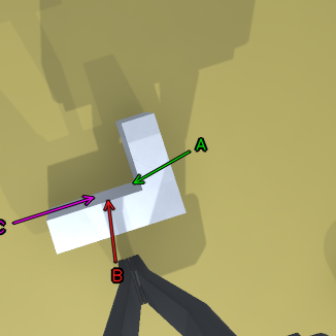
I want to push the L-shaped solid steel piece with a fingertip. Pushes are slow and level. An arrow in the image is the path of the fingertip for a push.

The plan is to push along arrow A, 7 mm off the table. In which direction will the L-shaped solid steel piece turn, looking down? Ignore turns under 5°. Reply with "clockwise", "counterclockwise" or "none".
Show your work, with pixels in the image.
The push goes from [189, 151] to [134, 183].
In the image, it goes mostly left.
The center of mass is at [123, 189].
The push's line passes through the center of mass.
Pushing left, through the center of mass, slides it with almost no turn.
Answer: none
